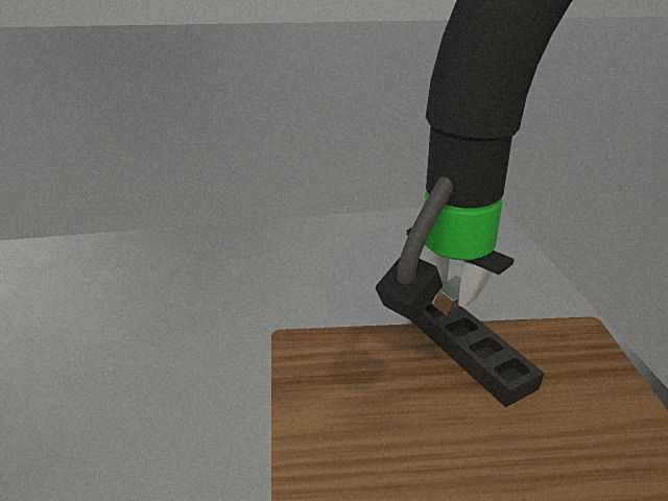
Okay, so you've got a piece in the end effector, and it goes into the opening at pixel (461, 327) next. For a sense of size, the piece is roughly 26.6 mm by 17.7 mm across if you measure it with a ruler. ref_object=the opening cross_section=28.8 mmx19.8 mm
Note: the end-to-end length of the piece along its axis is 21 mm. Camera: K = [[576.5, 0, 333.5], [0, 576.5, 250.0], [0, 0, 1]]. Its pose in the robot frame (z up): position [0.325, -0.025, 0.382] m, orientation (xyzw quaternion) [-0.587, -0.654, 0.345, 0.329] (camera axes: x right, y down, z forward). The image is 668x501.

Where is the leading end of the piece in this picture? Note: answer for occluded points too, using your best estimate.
(447, 303)

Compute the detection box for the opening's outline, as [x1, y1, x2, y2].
[443, 316, 480, 338]

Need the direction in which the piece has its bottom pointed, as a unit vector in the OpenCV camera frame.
[-0.16, 0.69, 0.70]

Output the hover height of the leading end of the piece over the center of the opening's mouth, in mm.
45.1

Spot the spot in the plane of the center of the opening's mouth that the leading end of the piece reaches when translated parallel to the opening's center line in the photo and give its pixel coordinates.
(441, 341)

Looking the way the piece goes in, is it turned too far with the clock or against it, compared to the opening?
Against it

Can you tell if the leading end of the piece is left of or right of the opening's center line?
left

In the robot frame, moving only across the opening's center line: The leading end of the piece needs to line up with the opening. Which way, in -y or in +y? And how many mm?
20.9 mm +y

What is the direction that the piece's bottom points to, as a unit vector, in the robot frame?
[-0.20, -0.16, -0.97]

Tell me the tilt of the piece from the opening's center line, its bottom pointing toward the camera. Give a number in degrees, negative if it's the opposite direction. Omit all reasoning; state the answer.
-10

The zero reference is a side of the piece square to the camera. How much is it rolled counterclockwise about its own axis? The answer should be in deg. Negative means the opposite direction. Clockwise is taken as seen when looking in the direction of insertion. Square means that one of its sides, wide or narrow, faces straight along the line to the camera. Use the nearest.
-19

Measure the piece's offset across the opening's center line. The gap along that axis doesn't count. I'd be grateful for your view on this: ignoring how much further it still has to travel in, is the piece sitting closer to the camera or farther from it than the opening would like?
closer

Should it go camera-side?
No.

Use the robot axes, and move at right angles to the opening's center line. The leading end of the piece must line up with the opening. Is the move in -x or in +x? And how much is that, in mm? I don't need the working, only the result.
22.7 mm -x

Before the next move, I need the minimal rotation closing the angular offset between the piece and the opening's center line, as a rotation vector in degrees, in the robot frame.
[9, -11, 0]

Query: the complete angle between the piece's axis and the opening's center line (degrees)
15
